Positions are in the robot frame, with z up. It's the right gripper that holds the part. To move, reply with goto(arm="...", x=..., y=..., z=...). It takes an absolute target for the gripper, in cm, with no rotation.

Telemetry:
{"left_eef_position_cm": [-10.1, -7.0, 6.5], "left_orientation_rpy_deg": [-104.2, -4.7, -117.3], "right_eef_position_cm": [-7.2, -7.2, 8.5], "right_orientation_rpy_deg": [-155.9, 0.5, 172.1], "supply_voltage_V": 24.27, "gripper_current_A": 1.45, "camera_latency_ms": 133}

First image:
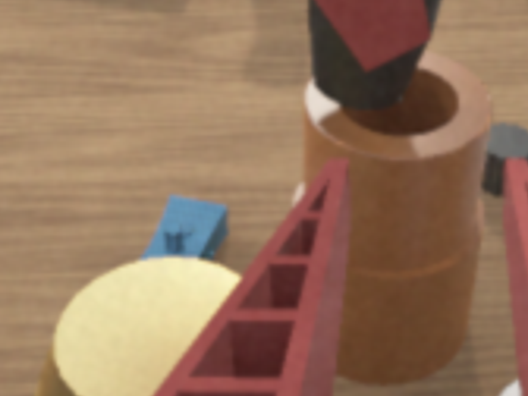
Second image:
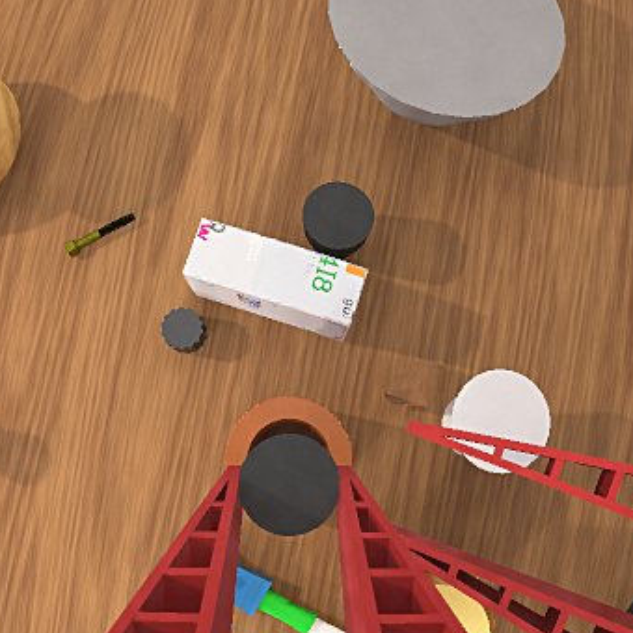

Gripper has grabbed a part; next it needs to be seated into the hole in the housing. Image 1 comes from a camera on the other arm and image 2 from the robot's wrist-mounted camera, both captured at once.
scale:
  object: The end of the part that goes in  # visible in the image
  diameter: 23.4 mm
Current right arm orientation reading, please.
[-155.9, 0.5, 172.1]
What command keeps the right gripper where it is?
goto(arm="right", x=-7.2, y=-7.2, z=8.5)
